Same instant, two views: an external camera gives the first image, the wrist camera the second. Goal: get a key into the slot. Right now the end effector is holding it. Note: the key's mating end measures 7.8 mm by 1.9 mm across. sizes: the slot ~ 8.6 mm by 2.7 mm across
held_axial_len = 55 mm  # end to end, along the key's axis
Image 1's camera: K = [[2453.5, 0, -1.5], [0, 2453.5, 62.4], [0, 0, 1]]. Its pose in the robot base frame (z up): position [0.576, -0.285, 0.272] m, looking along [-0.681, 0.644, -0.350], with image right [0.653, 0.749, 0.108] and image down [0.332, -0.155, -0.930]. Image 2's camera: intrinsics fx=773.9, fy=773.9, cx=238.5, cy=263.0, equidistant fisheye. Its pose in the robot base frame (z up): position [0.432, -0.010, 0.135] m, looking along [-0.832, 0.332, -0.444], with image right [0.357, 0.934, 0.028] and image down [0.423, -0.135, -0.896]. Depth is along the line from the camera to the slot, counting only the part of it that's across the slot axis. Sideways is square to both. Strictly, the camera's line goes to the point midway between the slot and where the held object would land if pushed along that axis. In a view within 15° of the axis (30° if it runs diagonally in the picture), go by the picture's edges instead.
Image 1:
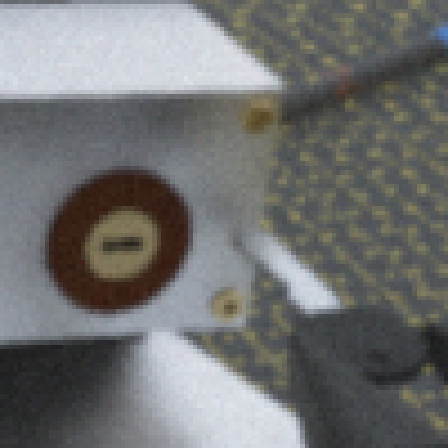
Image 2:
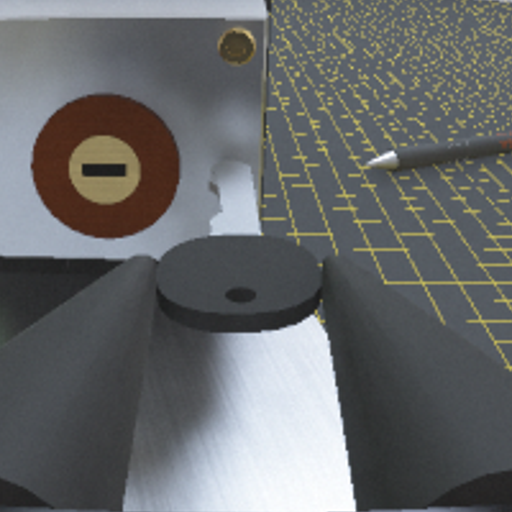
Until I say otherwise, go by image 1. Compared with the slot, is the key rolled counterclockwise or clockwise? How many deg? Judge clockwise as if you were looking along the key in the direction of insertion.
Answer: 2° counterclockwise

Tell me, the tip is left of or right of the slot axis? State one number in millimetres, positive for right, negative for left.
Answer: 17.5

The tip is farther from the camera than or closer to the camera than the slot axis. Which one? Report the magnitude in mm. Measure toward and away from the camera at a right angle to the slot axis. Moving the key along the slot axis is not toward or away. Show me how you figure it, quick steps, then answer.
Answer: Image 1: tip at (239, 231), slot at (121, 245)
Image 2: tip at (228, 165), slot at (104, 170)
Let g be the gap along the axis, d the offset away from image 1's camera, and s the offset to the right in image 1
s ≈ 17.5 mm
In image 1 it looks 12.7 mm out along the axis: 0.58 g + 0.82 d - 0.03 s = 12.7
In image 2 it looks 20.5 mm across the axis (right is positive): 0.95 d + 0.3 s = 20.5
Solving: g = 0.1 mm, d = 16.1 mm
Final answer: 16.1 mm farther

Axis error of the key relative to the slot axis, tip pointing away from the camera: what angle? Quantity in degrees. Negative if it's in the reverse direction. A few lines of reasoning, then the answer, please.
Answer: If it were straight, the key would be seen about 37° from end-on
It's seen about 40° from end-on
Its back end leans 40 - 37 = 3° farther from the camera, so its tip points closer to the camera
Final answer: -3
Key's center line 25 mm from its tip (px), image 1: (304, 293)
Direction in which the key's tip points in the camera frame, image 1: [-0.38, -0.39, 0.84]
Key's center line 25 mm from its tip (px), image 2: (233, 220)
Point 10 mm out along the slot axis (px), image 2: (95, 188)
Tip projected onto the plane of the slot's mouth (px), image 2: (228, 164)
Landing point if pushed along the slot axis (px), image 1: (238, 230)
